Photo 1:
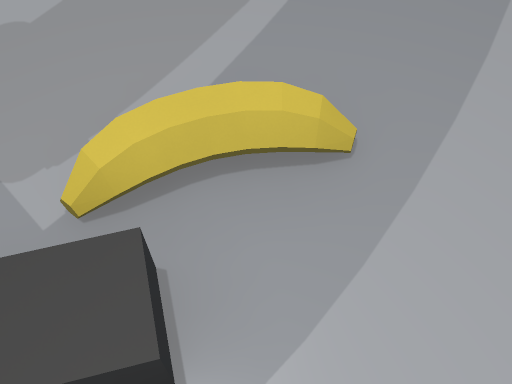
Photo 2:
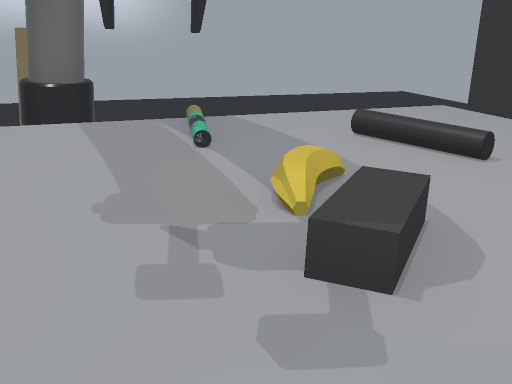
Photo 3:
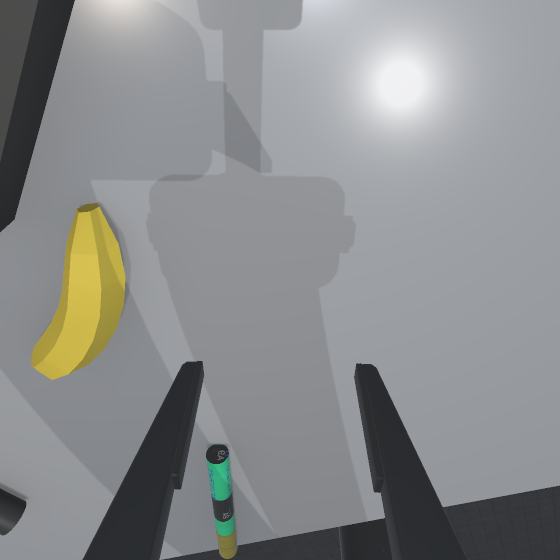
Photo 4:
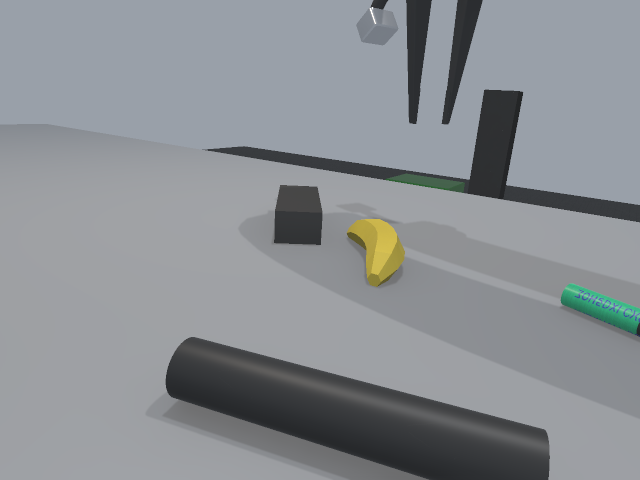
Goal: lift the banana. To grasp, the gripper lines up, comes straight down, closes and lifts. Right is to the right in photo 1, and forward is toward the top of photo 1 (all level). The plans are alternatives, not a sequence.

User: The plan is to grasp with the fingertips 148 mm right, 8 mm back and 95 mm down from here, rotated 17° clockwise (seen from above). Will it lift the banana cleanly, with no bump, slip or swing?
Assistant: No.

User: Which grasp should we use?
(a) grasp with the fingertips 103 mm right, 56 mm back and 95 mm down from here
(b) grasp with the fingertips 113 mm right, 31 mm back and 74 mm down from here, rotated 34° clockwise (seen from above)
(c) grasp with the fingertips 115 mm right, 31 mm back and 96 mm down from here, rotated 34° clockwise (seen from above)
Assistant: (c)

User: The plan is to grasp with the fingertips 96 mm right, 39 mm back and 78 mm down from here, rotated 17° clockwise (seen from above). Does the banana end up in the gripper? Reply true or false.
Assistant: false

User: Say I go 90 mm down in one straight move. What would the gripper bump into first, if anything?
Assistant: Nothing

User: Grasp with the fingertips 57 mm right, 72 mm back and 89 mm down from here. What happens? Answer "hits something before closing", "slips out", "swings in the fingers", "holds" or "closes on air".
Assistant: hits something before closing
